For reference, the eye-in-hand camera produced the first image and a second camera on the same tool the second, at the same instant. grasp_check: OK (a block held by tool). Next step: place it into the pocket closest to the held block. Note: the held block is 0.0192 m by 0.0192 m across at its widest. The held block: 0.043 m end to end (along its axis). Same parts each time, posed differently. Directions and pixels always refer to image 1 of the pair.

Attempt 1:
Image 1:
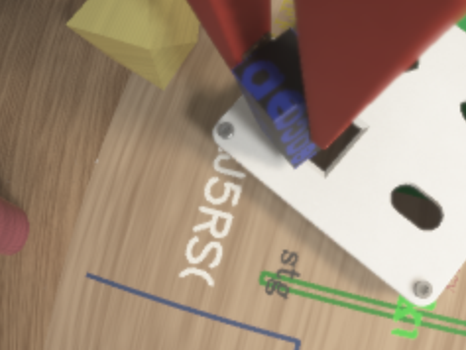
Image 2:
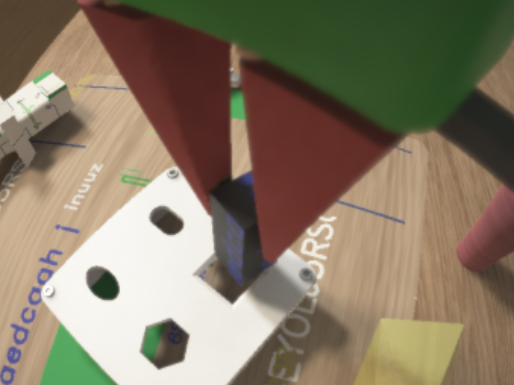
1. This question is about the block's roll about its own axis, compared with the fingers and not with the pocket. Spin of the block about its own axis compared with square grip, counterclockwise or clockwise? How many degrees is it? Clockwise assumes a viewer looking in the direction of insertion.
clockwise, 11°
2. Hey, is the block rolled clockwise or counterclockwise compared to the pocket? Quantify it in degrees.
clockwise, 11°
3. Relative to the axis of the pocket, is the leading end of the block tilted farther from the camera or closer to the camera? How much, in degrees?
farther, 1°
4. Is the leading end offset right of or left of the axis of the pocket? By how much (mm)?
left, 7.0 mm
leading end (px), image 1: (299, 131)

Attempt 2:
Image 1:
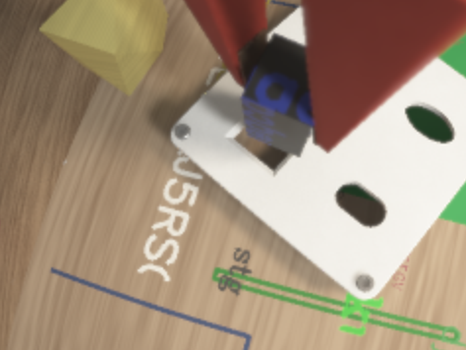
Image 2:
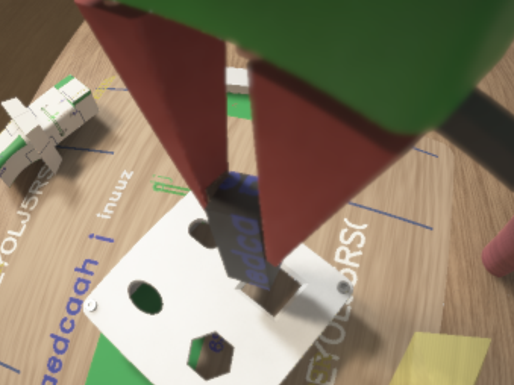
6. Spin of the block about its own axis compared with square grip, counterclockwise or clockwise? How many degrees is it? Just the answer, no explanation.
counterclockwise, 18°
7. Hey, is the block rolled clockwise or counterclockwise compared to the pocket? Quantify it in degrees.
counterclockwise, 18°
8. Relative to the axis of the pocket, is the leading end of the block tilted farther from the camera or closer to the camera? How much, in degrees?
farther, 12°
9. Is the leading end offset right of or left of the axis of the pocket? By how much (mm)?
right, 5.5 mm
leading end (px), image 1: (284, 120)

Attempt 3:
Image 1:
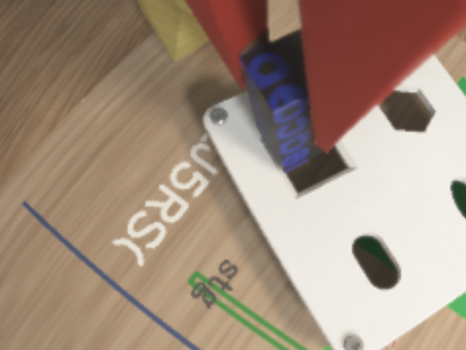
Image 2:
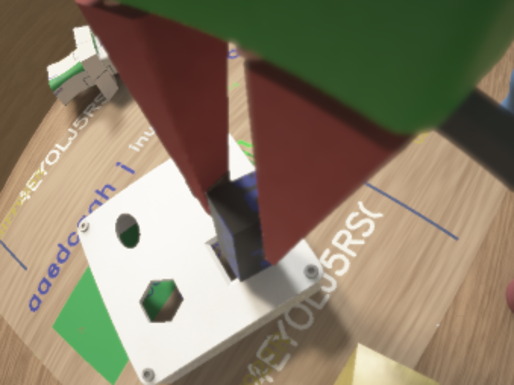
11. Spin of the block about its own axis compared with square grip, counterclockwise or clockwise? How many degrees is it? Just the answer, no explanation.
clockwise, 19°
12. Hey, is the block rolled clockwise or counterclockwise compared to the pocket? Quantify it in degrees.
0°
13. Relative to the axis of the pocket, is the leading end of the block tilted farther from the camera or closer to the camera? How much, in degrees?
farther, 6°
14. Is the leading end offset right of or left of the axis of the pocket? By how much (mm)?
left, 5.9 mm
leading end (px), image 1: (295, 136)

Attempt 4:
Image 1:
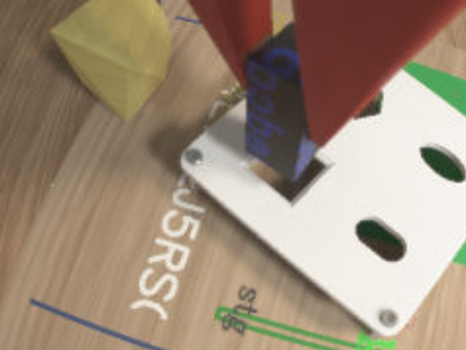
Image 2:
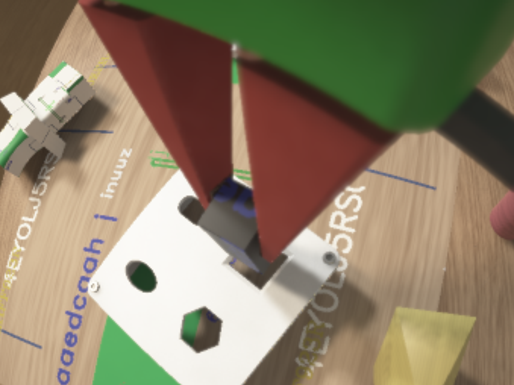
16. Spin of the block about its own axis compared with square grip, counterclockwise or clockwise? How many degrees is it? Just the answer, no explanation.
counterclockwise, 7°
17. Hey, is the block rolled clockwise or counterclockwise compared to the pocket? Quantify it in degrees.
counterclockwise, 7°
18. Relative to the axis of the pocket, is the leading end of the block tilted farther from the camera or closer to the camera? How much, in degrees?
closer, 2°
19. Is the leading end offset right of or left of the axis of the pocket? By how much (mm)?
left, 1.6 mm
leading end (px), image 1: (285, 146)

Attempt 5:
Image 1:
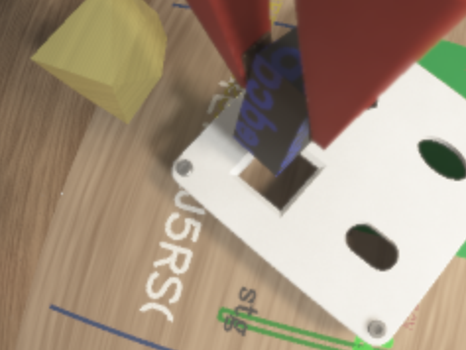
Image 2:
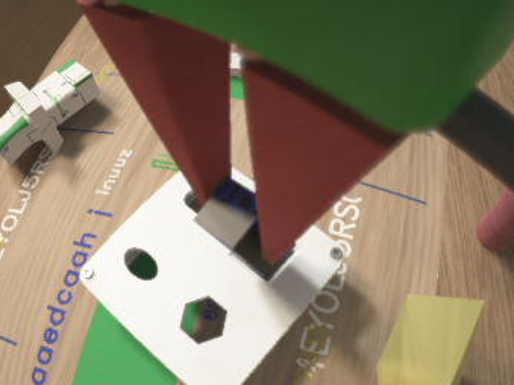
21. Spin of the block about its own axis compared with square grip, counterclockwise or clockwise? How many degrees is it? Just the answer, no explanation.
counterclockwise, 1°
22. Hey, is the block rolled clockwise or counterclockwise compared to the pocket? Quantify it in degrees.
0°
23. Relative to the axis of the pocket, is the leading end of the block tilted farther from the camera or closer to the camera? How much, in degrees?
closer, 3°
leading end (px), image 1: (273, 139)
